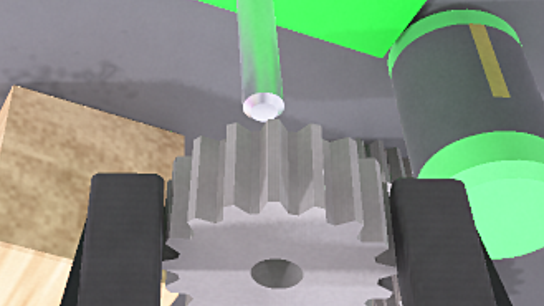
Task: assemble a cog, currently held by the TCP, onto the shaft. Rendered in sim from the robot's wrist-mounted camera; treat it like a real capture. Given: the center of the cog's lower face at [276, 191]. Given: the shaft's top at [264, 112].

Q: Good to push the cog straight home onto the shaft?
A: Not yet. Swing the cog's tail end 4° to the right, pivoting on its leading end. Move the cog 1 mm to the left. Then push it straight on.

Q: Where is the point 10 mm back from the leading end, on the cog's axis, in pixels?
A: [276, 266]

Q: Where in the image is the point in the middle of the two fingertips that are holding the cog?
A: [276, 193]

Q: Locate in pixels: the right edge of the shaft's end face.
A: [277, 111]

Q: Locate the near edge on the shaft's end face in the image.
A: [263, 103]

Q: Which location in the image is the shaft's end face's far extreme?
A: [264, 121]

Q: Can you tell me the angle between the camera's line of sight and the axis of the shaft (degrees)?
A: 50°

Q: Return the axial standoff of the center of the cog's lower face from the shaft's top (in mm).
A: 13 mm

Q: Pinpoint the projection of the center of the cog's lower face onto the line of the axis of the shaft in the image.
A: [270, 192]

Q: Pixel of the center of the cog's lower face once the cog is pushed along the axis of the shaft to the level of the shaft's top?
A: [269, 110]
